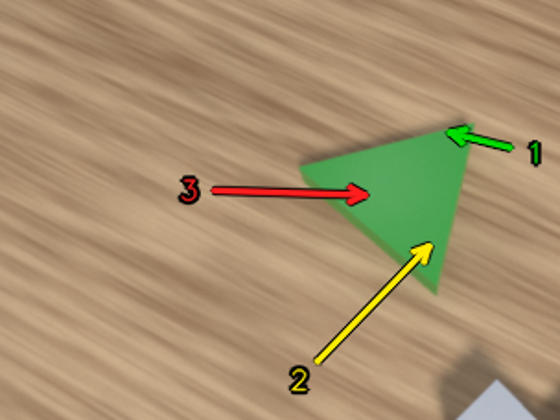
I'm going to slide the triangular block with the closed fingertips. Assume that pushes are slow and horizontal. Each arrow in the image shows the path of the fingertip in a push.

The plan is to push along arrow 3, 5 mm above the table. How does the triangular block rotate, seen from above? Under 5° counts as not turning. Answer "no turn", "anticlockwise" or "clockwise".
clockwise
